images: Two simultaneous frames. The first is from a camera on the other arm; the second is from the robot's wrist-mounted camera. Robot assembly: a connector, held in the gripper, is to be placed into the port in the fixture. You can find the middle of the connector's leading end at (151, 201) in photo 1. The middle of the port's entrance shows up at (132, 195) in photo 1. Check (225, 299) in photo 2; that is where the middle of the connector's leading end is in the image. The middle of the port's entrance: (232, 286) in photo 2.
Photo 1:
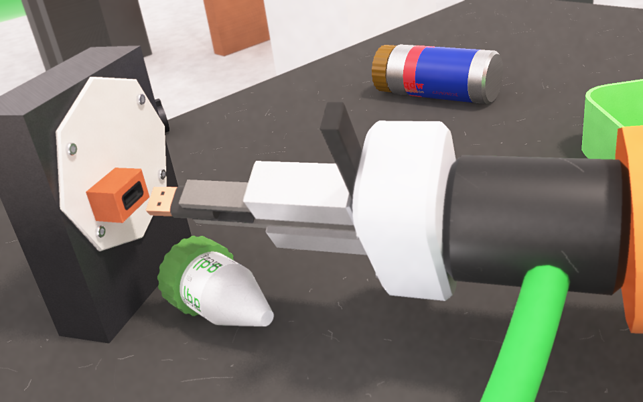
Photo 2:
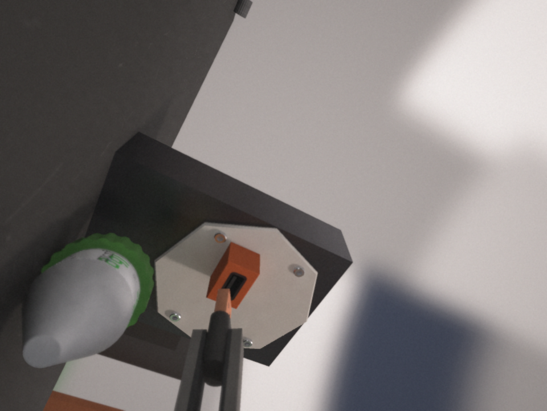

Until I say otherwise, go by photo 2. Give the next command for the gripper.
Tilt the connector's rear end 2 deg toward the viewer, pivoting on its tip. Twist it 29 deg clockwise, as seen from its rear end. Shift the connector 2 mm to the right and 1 mm away from the viewer. Then slide it straight in.
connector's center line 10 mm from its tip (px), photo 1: (172, 201)
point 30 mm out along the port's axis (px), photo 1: (193, 198)
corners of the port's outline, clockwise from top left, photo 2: (233, 273), (244, 278), (231, 299), (220, 294)
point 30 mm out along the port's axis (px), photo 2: (225, 345)
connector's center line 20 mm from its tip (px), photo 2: (218, 341)
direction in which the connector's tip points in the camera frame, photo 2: [-0.01, -0.50, 0.87]
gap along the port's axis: 9 mm
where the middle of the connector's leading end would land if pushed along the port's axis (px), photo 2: (227, 284)
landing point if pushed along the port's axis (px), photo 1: (134, 199)
